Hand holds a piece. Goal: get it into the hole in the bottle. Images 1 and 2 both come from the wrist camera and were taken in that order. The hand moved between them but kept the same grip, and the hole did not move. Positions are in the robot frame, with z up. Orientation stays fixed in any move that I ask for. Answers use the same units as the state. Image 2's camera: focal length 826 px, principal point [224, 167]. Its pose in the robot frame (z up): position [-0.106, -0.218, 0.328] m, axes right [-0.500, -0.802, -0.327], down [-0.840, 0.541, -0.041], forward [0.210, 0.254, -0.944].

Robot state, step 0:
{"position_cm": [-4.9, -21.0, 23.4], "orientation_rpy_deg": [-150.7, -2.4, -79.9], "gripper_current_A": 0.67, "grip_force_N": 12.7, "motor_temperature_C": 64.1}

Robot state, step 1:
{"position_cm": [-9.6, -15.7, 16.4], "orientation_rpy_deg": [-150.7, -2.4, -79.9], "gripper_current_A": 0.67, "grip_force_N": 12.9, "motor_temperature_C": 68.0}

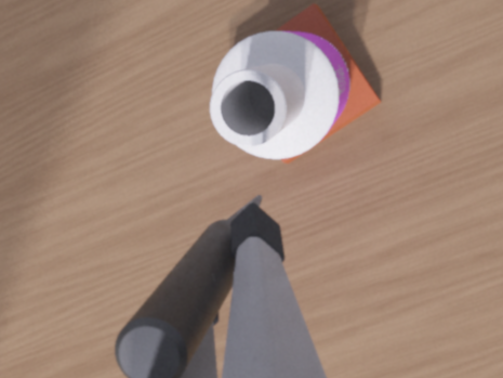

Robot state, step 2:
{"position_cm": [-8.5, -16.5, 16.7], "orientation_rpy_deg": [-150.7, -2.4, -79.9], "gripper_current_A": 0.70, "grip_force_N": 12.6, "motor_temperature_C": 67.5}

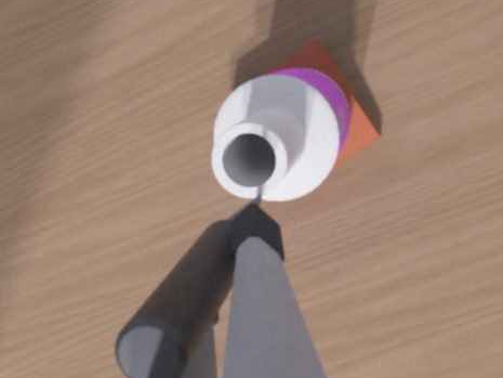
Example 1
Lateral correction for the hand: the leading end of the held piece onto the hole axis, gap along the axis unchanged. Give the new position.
[-7.6, -16.8, 16.9]
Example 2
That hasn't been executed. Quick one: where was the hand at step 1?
[-9.6, -15.7, 16.4]
